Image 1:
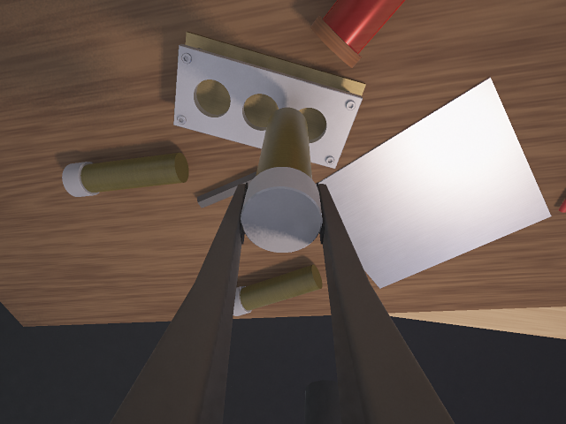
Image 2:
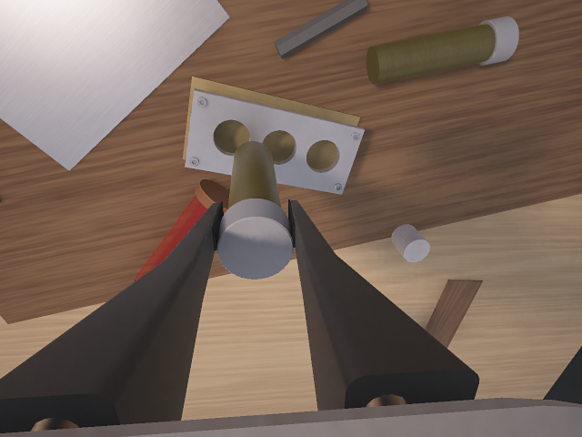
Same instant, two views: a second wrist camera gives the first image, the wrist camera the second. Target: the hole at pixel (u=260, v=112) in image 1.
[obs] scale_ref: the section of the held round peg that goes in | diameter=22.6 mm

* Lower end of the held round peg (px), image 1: (287, 127)
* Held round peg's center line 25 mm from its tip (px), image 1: (286, 144)
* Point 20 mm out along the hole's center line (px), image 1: (255, 123)
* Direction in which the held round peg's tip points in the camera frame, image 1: [0.03, -0.55, 0.84]
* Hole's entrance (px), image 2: (279, 147)
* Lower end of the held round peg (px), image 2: (253, 160)
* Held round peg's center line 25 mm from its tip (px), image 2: (253, 176)
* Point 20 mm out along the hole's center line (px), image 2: (283, 158)
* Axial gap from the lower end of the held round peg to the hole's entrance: 22.8 mm
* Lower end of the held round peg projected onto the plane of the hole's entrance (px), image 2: (251, 147)
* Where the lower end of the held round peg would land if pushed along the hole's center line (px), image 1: (289, 114)
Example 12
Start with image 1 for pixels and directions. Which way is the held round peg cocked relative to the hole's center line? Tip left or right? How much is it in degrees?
2.6 degrees left
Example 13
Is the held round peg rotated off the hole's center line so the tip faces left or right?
Left
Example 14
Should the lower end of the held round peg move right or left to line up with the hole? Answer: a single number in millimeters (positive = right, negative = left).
-17.4
